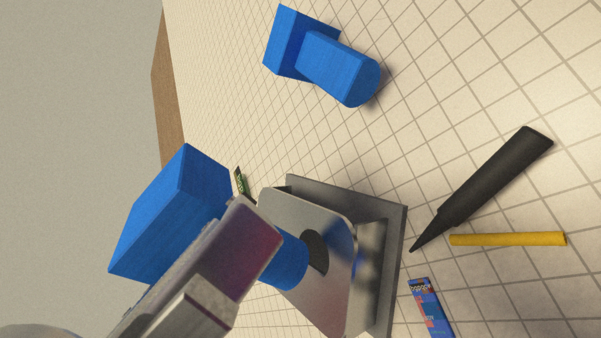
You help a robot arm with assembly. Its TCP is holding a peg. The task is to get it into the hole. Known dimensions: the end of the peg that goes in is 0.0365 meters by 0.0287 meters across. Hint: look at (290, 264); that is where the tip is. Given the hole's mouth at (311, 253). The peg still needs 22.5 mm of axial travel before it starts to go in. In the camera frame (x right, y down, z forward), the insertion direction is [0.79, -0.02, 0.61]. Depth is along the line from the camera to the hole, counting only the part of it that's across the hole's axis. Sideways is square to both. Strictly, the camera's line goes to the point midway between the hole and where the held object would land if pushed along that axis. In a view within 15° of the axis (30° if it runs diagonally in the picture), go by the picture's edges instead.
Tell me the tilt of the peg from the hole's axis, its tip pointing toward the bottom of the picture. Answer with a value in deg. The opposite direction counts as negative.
29

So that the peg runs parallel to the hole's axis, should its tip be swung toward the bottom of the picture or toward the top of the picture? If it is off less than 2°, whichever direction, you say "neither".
up

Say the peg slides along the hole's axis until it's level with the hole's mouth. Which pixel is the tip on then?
(314, 256)

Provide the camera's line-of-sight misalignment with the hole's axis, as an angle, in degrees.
53

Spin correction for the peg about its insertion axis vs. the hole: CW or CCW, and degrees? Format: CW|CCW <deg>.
CCW 24

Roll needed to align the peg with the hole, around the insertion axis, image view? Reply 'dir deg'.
ccw 24

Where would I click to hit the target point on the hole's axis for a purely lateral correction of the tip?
(287, 260)

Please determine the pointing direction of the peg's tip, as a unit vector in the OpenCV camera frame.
[0.66, 0.52, 0.54]

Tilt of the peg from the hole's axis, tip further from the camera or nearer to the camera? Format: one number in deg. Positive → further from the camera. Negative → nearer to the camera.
16

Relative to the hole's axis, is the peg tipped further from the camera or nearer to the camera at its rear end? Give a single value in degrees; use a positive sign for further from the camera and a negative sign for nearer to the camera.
-16
